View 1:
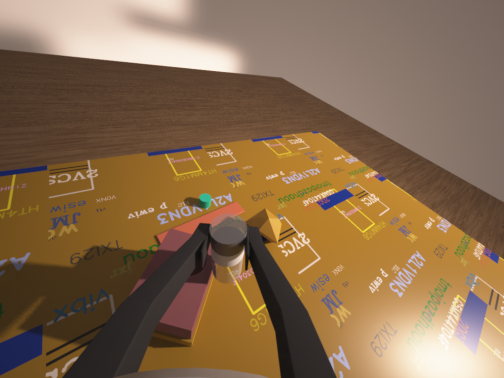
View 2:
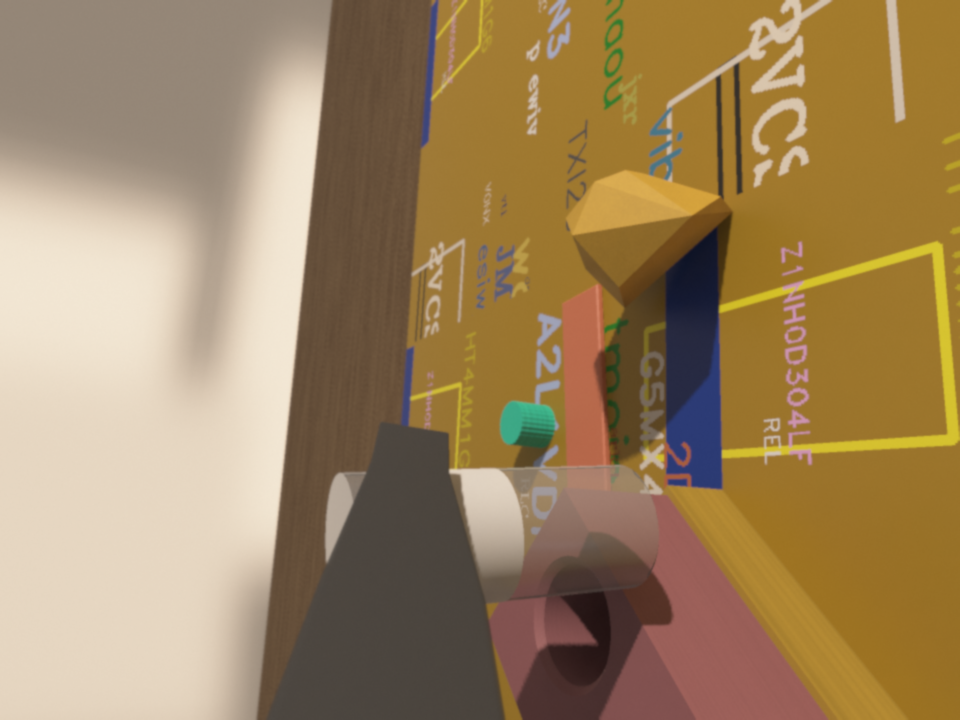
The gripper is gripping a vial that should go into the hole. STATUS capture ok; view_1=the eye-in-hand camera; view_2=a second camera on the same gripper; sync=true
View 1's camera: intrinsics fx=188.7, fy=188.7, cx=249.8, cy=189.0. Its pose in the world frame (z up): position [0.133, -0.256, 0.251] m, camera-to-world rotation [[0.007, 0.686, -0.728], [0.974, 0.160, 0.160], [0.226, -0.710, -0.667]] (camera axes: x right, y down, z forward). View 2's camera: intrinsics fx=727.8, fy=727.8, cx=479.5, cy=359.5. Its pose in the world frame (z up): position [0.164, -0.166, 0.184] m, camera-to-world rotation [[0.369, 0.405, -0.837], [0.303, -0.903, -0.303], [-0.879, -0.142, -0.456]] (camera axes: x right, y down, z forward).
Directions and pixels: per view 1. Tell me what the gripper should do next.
Tilt the vial's tail end 7° to the right, pivoting on its tip. Shift the vial 34 mm to the left and 6 mm away from the viewer. Then guide it straight in.
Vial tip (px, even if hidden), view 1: [227, 269]
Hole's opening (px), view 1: [191, 259]
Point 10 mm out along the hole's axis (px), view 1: [191, 254]
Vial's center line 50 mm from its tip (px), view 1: [228, 238]
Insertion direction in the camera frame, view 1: [-0.23, 0.71, 0.67]
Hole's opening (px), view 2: [569, 623]
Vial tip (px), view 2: [625, 525]
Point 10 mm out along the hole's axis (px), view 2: [534, 624]
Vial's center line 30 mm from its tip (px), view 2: [502, 533]
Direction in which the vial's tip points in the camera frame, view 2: [0.92, 0.03, 0.39]
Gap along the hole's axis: 3 mm
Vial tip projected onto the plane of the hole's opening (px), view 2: [635, 525]
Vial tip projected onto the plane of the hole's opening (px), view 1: [226, 270]
